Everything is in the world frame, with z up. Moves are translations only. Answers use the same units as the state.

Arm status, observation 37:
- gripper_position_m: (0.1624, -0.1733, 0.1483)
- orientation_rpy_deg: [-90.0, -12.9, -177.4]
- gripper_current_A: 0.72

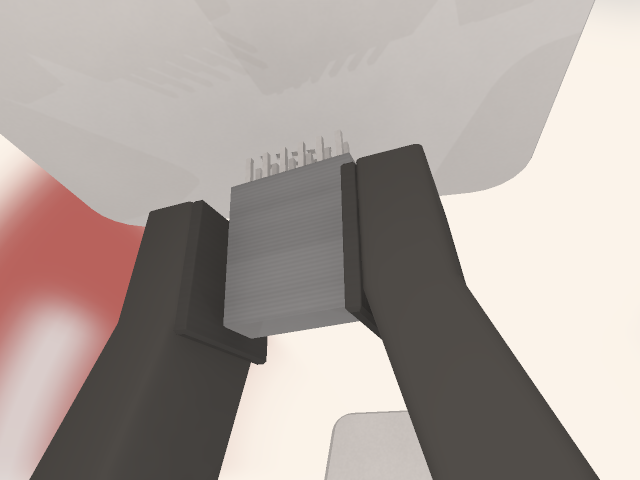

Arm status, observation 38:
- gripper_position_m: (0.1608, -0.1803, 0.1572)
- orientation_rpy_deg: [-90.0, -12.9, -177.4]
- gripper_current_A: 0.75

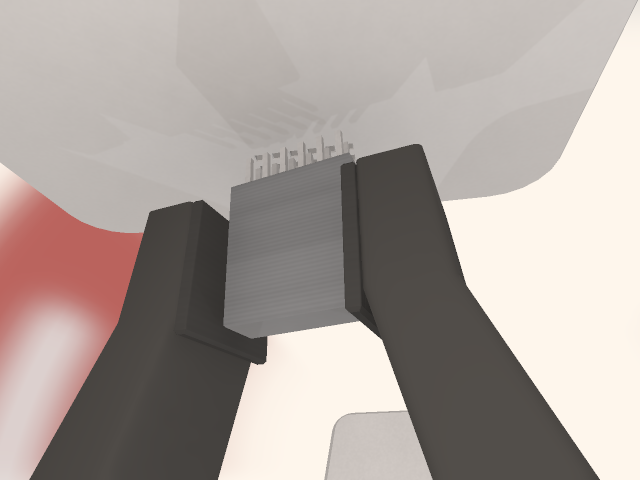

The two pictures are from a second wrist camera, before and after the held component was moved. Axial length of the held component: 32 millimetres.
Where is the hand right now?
(0.1608, -0.1803, 0.1572)
